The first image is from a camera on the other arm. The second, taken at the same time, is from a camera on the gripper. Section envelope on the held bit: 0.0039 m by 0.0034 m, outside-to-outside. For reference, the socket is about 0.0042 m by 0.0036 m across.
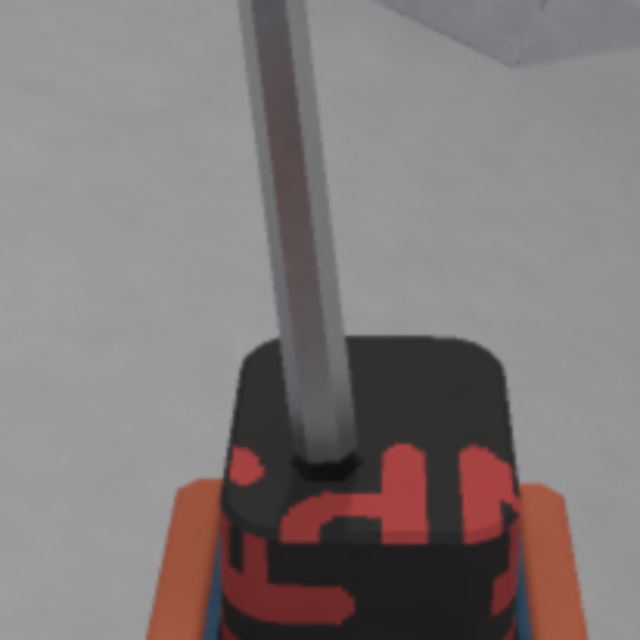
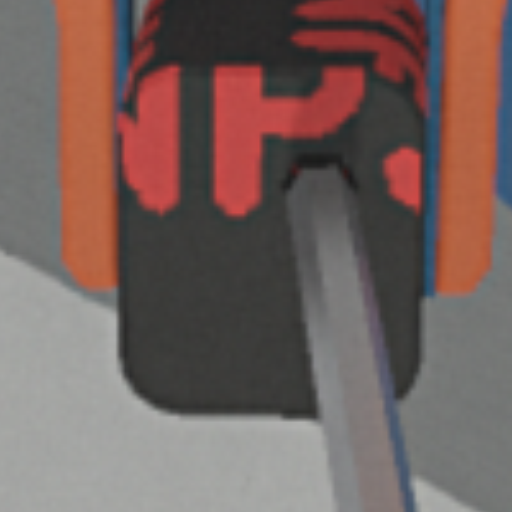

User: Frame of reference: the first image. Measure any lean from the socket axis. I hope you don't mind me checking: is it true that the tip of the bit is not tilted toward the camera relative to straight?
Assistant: No

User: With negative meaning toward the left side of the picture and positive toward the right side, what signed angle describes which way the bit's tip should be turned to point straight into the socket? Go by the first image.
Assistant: -7°
